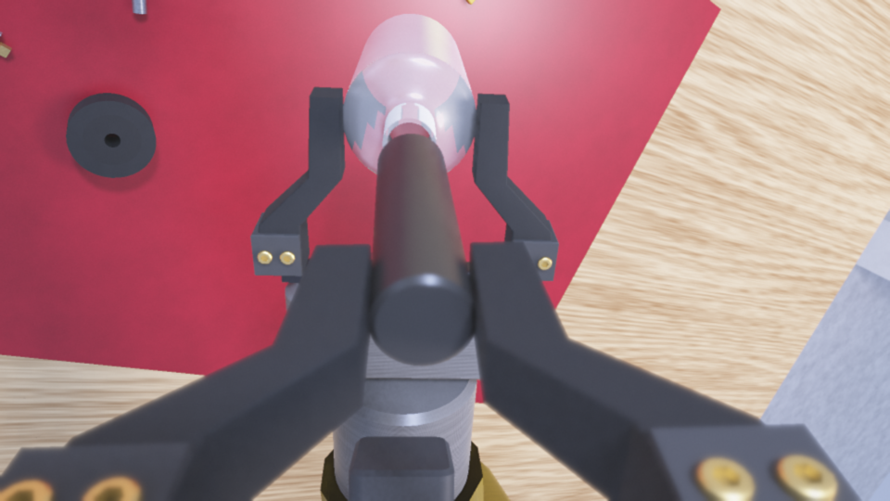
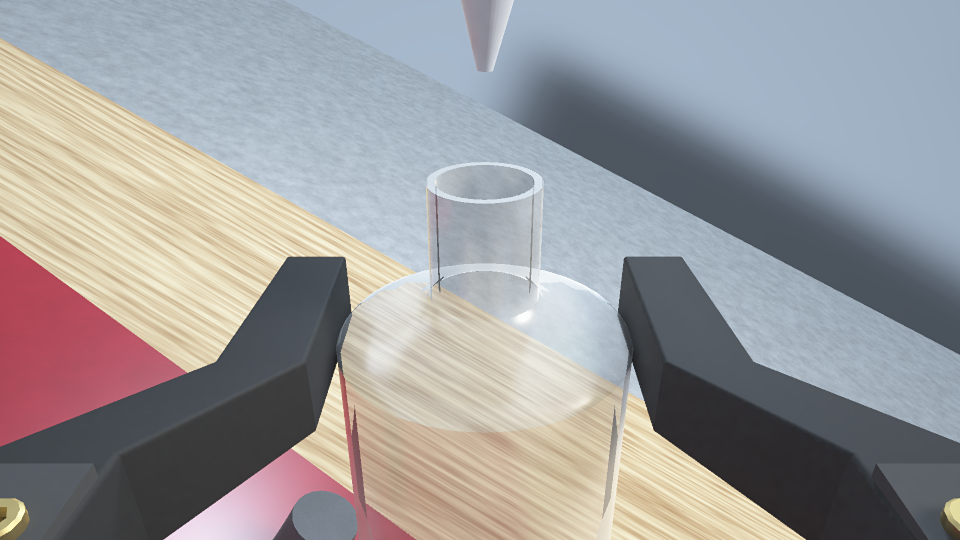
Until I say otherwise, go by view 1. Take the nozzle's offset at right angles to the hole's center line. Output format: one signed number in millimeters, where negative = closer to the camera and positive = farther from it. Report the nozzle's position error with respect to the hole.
-5.1
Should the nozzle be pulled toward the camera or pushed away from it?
pushed
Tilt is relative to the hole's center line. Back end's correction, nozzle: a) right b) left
b
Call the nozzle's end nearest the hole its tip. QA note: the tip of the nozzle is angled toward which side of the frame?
Left
